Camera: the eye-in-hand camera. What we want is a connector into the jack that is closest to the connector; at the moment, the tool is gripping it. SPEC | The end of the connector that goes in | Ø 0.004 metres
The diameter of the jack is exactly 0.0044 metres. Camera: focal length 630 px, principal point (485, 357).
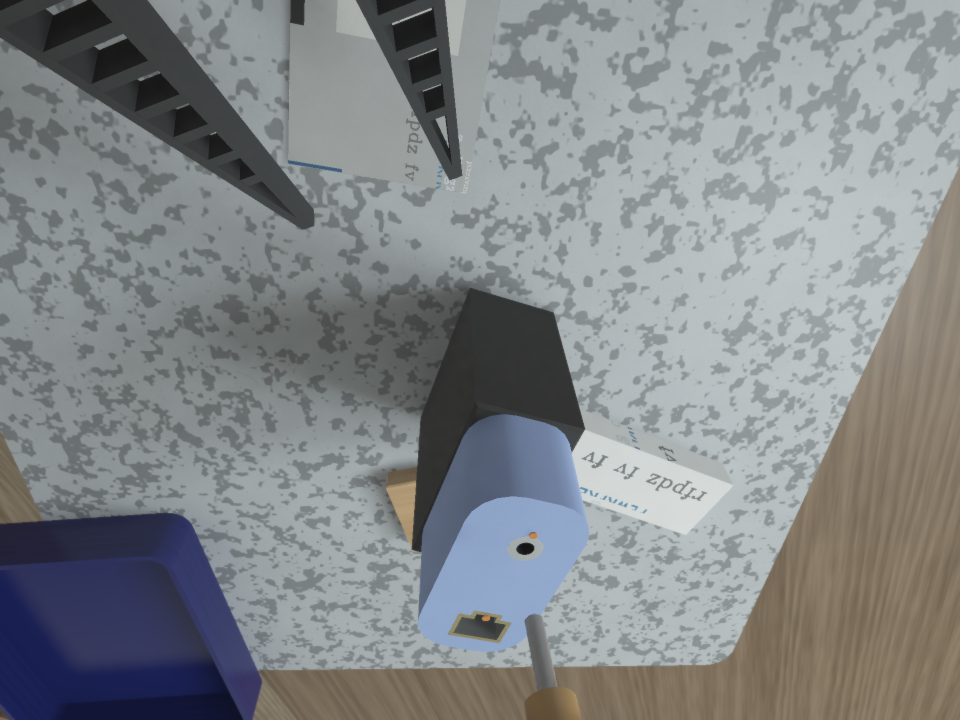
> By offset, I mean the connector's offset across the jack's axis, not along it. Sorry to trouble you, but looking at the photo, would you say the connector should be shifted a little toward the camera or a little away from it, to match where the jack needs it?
toward
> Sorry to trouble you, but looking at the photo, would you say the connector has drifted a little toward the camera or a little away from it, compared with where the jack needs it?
away
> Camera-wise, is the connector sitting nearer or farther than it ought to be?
farther
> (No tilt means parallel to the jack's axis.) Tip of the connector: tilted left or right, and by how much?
Left by 4°
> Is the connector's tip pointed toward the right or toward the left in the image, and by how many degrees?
Toward the left, 4°
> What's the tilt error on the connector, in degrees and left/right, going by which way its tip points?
4° left
